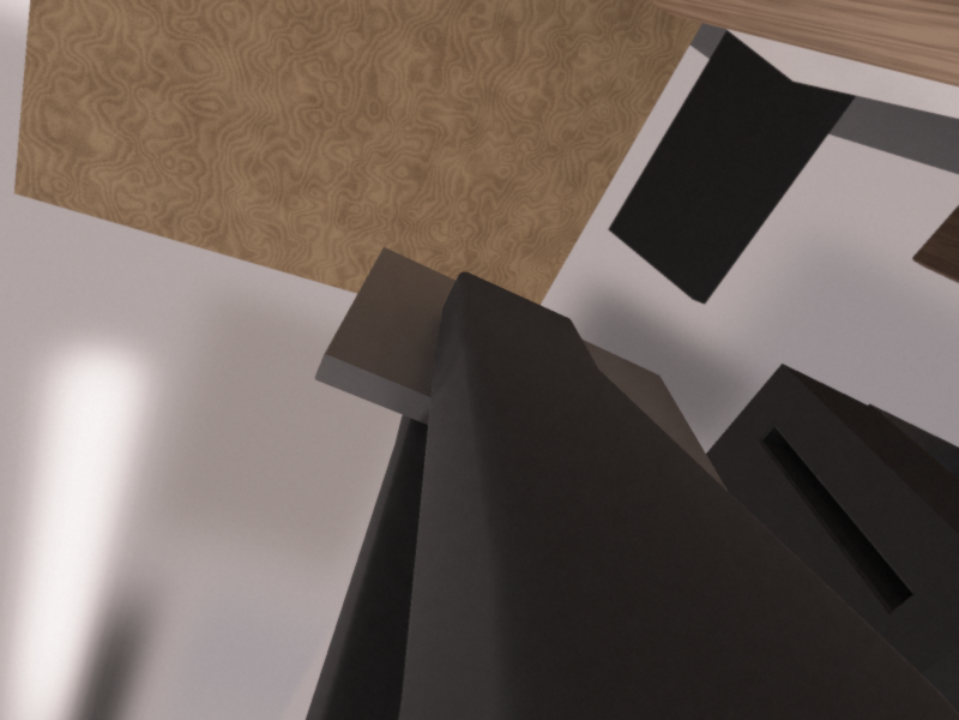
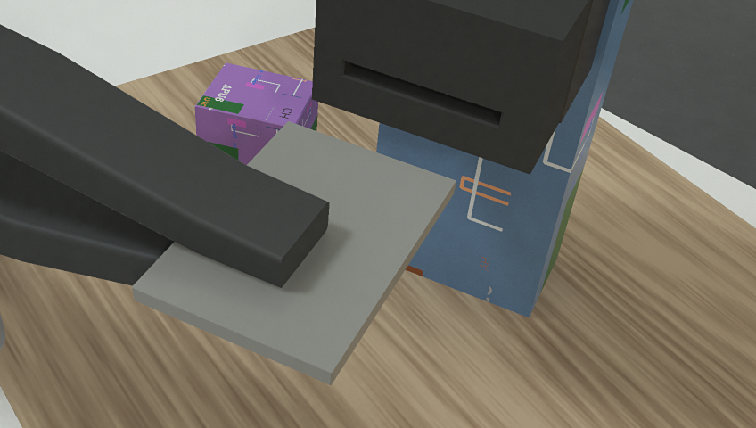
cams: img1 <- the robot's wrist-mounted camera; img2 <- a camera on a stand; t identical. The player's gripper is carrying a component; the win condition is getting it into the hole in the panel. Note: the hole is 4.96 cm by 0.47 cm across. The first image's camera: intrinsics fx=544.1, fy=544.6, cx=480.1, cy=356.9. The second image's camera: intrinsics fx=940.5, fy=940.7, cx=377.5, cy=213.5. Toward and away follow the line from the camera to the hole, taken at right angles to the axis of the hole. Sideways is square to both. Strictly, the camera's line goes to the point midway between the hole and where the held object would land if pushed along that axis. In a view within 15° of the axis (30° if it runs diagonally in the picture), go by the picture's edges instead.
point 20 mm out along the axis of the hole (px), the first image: (745, 468)
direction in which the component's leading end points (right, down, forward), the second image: [0.42, -0.58, 0.69]
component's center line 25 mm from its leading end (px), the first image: (582, 397)
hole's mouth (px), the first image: (820, 501)
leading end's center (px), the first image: (690, 445)
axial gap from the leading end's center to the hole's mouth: 33.9 mm
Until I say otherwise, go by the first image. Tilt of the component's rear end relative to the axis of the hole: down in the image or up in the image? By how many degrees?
0 deg
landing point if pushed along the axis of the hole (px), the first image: (820, 501)
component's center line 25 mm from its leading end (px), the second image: (326, 210)
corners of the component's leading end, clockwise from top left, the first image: (660, 375), (751, 529), (733, 547), (649, 389)
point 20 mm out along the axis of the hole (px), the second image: (391, 129)
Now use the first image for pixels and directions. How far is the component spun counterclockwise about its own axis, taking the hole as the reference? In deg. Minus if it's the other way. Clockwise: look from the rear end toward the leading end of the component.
0
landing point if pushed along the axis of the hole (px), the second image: (419, 93)
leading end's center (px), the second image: (369, 156)
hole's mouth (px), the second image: (419, 93)
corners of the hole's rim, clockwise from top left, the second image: (343, 62), (500, 113), (498, 127), (343, 75)
